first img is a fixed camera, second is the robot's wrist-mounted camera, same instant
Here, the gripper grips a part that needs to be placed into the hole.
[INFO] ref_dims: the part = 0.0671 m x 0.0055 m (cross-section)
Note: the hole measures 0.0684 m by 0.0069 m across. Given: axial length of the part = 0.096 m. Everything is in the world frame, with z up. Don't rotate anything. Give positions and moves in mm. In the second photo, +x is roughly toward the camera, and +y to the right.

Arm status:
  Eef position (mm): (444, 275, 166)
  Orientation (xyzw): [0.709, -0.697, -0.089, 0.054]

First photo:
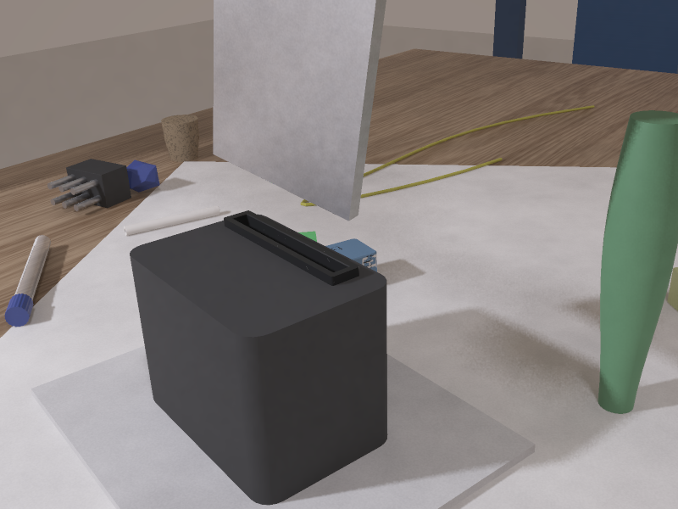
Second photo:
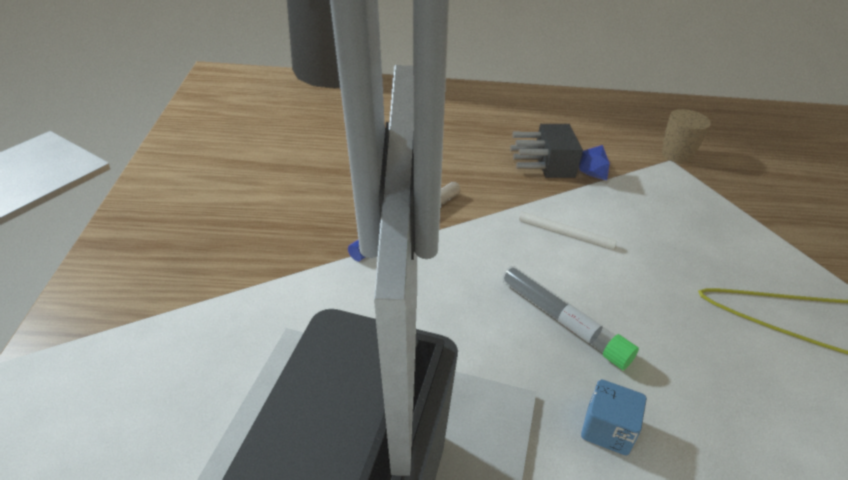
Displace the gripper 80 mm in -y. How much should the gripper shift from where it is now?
(0, -80, 0)
